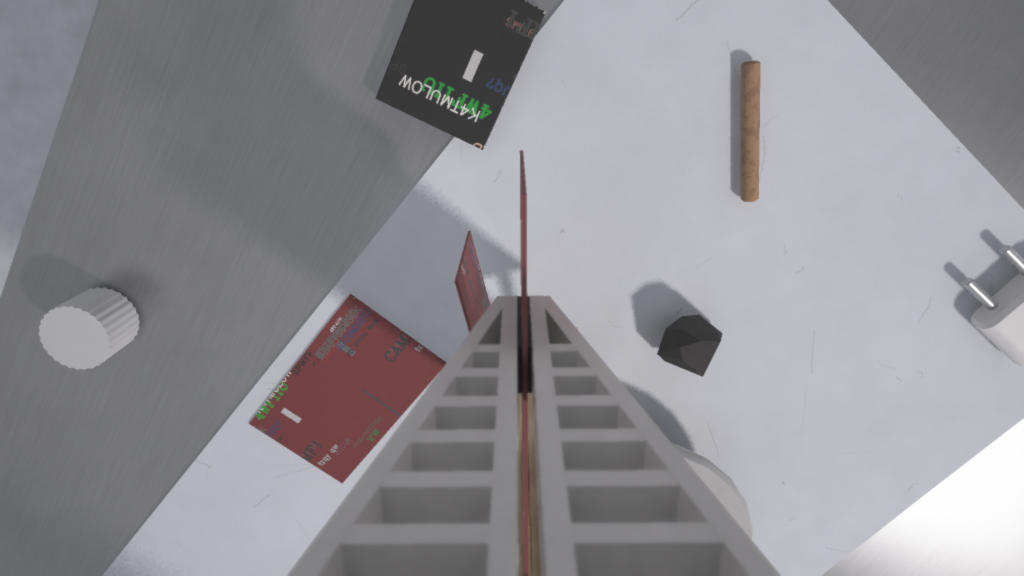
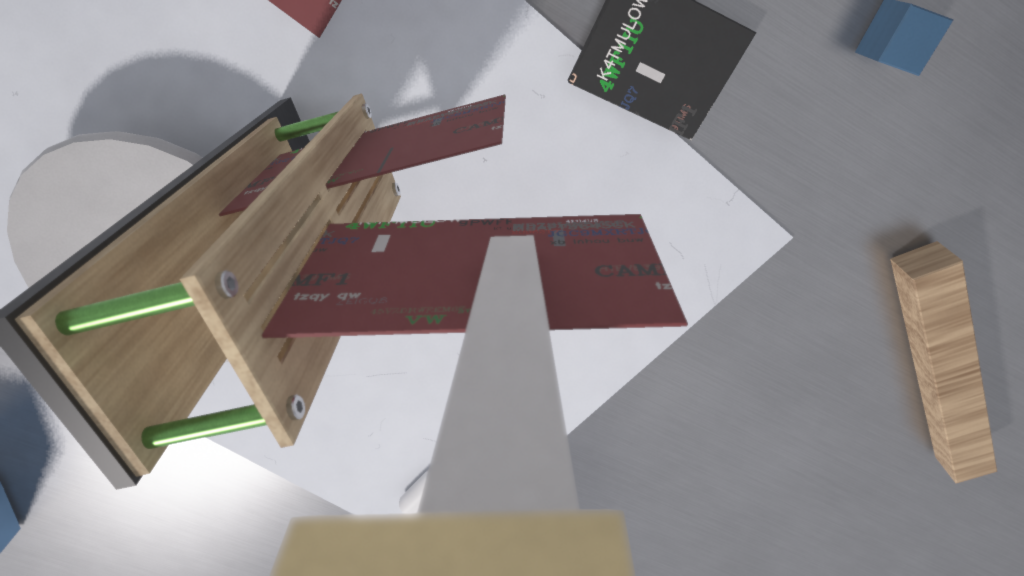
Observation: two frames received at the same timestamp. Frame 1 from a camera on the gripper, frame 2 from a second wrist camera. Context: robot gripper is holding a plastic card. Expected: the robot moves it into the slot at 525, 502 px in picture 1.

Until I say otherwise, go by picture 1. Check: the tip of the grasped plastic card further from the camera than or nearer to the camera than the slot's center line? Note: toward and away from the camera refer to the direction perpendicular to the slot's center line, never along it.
nearer

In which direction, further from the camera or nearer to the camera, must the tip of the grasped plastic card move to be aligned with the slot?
further

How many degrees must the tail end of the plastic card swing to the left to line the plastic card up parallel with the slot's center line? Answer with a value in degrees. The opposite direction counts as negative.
13

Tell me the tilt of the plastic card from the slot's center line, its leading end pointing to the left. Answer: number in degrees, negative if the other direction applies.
13
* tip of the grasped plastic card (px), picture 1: [524, 509]
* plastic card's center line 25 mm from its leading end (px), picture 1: [524, 422]
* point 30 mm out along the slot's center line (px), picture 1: [497, 402]
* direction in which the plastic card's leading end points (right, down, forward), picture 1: [0.01, 0.95, 0.32]
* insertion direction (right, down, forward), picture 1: [0.23, 0.92, 0.32]
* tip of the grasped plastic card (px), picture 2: [300, 272]
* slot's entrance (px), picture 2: [303, 267]
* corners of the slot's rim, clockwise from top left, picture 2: [330, 219], [332, 224], [266, 331], [263, 325]
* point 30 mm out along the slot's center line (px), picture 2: [419, 239]
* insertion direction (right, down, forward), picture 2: [-0.97, 0.22, 0.14]
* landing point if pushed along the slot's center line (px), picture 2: [299, 272]
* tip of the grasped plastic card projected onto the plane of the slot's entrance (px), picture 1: [525, 510]

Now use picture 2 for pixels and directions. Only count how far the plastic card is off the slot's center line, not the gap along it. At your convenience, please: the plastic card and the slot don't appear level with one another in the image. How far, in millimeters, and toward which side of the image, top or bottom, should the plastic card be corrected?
Toward the top, 1.0 mm
